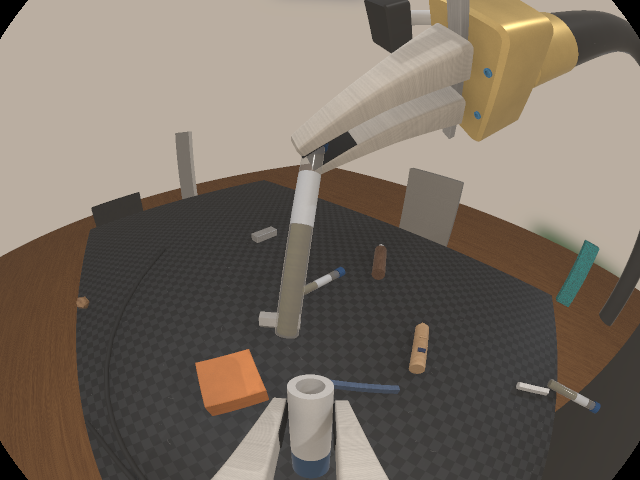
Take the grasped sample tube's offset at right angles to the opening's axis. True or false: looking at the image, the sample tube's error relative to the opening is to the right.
False
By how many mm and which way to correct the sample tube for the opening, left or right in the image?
11.1 mm right
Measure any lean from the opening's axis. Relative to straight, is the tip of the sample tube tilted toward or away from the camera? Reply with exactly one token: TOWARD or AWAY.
TOWARD
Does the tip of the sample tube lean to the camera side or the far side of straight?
It leans to the camera side, by 5°.
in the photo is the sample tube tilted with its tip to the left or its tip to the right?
left
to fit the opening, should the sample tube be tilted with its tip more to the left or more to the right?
right
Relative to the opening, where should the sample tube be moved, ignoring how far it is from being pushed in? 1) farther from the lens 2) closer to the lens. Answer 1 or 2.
2
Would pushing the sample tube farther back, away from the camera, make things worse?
Yes
